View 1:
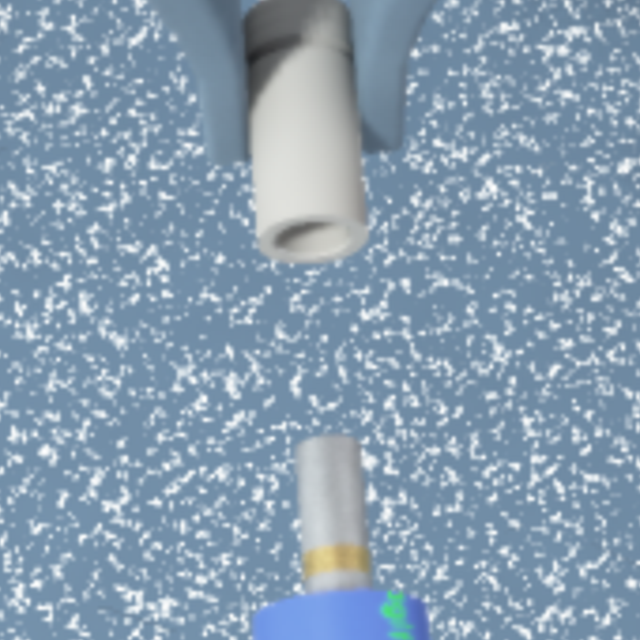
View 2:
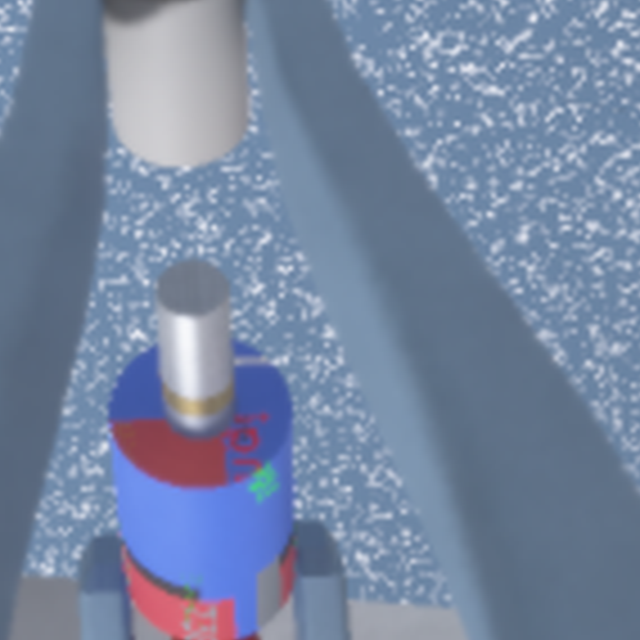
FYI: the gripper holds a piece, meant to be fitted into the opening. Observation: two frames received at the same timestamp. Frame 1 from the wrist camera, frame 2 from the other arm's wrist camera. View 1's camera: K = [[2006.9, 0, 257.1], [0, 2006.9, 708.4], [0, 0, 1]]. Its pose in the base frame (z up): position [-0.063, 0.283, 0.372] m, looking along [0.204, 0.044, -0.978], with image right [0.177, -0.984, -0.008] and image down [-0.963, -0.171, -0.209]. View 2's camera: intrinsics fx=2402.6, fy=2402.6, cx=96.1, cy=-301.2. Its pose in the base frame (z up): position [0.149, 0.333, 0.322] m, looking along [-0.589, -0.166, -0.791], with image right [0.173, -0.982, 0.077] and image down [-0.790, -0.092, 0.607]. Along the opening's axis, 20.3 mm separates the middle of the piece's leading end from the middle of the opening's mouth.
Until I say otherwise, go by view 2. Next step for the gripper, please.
It's lined up and straight, so slide it straight in.
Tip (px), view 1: (328, 445)
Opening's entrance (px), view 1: (312, 240)
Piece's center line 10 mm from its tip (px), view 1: (335, 550)
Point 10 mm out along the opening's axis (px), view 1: (320, 340)
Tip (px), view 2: (192, 288)
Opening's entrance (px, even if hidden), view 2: (181, 115)
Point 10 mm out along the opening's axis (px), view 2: (186, 203)
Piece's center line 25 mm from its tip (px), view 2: (204, 473)
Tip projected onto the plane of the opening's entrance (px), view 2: (181, 115)
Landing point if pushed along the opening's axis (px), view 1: (312, 240)
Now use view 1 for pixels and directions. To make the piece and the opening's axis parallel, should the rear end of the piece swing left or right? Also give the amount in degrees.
0°
